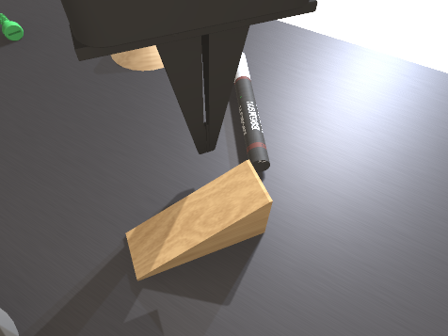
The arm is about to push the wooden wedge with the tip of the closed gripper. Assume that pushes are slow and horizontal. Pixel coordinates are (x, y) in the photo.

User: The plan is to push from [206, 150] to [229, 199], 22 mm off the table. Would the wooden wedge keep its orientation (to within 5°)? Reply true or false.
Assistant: false
